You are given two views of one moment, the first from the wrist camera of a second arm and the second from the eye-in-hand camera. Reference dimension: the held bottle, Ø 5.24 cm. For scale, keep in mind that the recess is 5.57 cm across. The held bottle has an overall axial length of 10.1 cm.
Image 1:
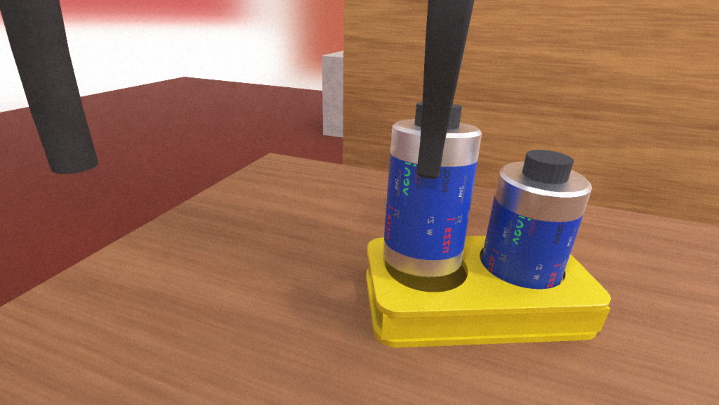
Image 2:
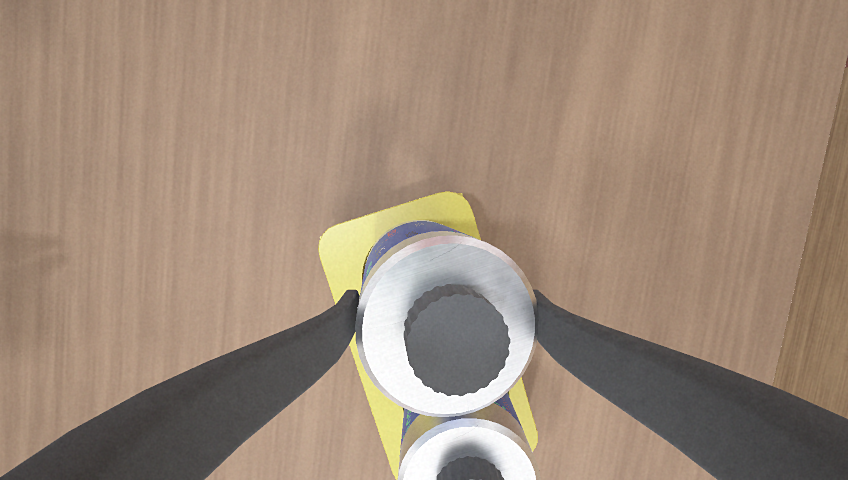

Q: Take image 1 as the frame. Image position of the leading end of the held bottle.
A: (421, 258)

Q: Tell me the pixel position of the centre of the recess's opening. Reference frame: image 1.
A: (425, 264)

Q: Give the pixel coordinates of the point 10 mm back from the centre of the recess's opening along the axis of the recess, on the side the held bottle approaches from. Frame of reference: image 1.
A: (427, 252)

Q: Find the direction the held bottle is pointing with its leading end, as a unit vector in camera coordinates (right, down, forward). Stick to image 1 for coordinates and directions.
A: [-0.04, 0.93, 0.35]

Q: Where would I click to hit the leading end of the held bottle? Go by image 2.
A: (418, 273)

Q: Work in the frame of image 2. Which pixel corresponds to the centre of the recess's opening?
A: (417, 278)

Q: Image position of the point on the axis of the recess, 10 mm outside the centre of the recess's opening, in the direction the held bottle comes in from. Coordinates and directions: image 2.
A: (417, 282)

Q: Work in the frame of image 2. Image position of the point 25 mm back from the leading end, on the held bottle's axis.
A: (424, 283)

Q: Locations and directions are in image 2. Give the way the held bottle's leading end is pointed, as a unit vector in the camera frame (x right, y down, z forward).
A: [-0.11, -0.10, 0.99]

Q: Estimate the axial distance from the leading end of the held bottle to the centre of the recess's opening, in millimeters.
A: 4.2

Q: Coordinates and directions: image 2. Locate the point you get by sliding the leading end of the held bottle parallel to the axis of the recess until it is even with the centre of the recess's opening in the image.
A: (418, 271)

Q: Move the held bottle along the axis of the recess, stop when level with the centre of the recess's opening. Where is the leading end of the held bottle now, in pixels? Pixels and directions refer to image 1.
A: (420, 263)

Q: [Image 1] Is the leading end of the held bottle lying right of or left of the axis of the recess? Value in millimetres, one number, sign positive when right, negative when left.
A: -3.6

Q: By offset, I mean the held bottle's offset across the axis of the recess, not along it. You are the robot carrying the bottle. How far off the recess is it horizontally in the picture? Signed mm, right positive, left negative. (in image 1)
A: -3.6 mm

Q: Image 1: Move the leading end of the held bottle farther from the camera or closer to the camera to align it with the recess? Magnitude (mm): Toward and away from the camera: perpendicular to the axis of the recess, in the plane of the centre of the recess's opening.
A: 0.8 mm closer

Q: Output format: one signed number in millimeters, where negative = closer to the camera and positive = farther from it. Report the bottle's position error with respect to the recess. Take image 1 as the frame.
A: 0.8

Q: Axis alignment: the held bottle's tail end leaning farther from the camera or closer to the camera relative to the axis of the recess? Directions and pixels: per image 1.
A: Farther

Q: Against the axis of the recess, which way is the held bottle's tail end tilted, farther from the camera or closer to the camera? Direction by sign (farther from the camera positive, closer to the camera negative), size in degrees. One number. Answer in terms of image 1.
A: 6

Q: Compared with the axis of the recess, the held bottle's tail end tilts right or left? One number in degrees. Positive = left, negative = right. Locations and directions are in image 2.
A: -6
